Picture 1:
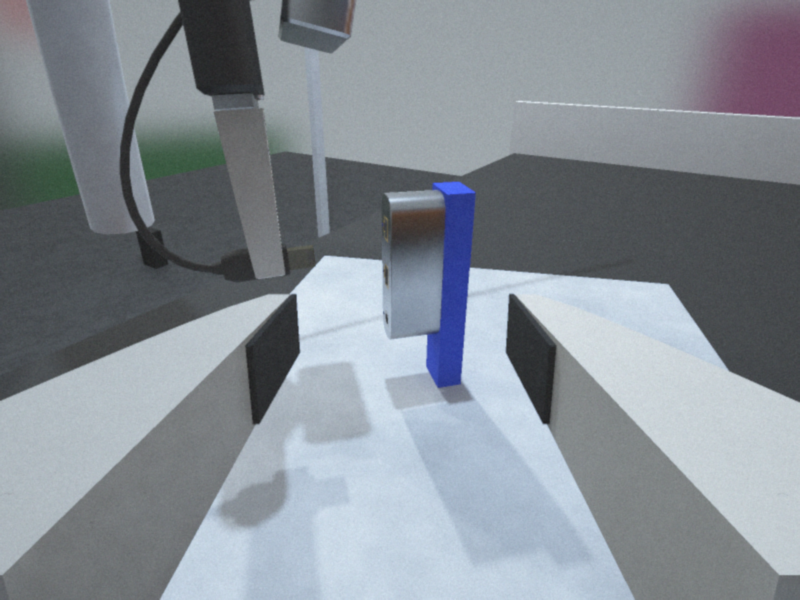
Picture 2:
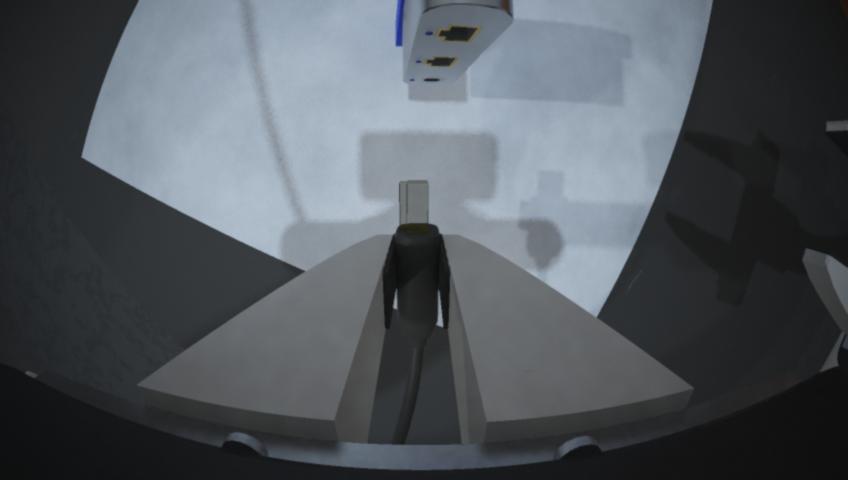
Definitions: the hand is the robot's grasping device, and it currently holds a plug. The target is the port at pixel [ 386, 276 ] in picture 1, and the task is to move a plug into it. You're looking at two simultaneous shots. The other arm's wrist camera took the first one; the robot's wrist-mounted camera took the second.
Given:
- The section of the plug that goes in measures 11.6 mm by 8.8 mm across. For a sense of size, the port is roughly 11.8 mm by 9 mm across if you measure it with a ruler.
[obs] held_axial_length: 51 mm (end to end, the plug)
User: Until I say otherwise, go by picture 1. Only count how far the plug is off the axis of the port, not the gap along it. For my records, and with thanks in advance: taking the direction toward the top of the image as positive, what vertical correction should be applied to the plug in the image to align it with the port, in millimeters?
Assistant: -16 mm
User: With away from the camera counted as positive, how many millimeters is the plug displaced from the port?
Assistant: 4 mm
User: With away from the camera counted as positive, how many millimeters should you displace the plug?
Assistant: -4 mm
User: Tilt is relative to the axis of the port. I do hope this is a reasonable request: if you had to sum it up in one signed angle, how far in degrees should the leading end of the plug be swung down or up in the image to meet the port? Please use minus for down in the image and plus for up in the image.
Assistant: -3°
